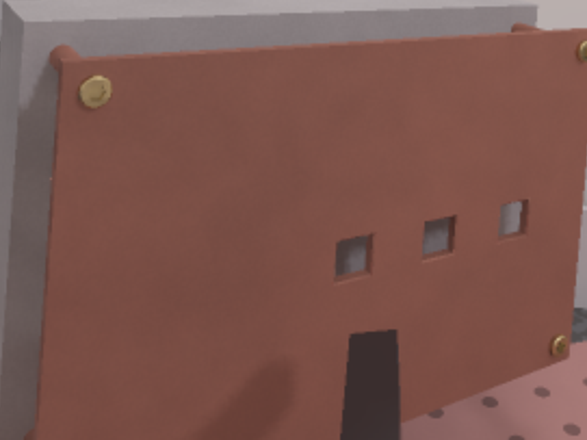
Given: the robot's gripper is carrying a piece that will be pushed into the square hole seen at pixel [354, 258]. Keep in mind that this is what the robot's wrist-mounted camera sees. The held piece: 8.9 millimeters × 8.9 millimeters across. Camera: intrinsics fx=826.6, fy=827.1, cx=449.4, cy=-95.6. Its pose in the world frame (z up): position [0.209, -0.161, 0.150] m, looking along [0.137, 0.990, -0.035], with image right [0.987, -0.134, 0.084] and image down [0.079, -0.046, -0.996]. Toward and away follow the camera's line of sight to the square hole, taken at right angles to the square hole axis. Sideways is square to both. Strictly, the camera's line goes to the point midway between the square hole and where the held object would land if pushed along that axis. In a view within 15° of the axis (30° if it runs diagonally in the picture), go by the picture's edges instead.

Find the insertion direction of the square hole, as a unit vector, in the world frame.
[-0.48, 0.88, 0.00]

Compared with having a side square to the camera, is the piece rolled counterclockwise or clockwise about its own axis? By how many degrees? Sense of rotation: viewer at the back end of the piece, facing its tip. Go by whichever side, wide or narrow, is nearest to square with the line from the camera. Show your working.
Across its tip, its midline runs from [351, 357] to [398, 352]
Square to the camera, that would run from [351, 355] to [398, 354]
So it's rolled about 5° counterclockwise
So: 5° counterclockwise

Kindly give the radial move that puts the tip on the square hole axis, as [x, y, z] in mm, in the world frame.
[9.6, 5.3, 4.3]

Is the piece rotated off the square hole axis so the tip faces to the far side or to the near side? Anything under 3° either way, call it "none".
far side

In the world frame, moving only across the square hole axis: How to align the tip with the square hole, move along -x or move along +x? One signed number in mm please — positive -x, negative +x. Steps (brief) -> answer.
Move toward the bottom of the picture ≈ -10.8 mm, along [-0.61, -0.34, -0.71]
Move to the far side ≈ 4.8 mm, along [0.63, 0.34, -0.70]
x: -10.8 × -0.61 + 4.8 × 0.63 = 9.6 mm
So: -9.6

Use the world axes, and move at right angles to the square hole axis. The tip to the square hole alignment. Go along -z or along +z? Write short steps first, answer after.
Move toward the bottom of the picture ≈ -10.8 mm, along [-0.61, -0.34, -0.71]
Move to the far side ≈ 4.8 mm, along [0.63, 0.34, -0.70]
z: -10.8 × -0.71 + 4.8 × -0.7 = 4.3 mm
So: +z

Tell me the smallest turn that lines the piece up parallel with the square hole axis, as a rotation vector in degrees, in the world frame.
[3, 2, 32]

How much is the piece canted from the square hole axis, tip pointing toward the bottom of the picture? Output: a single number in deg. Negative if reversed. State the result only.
-19

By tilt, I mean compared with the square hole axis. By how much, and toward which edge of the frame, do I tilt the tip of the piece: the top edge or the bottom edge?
19° toward the bottom edge

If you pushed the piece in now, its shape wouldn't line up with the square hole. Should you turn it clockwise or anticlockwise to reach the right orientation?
Turn it clockwise.

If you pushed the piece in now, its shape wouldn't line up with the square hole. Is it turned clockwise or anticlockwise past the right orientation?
It's turned anticlockwise past it.

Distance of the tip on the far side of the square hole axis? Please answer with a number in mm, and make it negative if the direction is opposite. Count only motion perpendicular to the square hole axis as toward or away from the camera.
-4.8

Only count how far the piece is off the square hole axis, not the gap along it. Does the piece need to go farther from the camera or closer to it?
Farther from the camera, by 4.8 mm.
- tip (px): [374, 355]
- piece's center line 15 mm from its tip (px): [373, 401]
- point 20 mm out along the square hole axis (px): [403, 300]
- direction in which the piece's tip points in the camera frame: [-0.08, 0.01, 1.00]
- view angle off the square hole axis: 40°
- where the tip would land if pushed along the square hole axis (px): [308, 289]
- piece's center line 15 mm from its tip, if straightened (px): [419, 399]
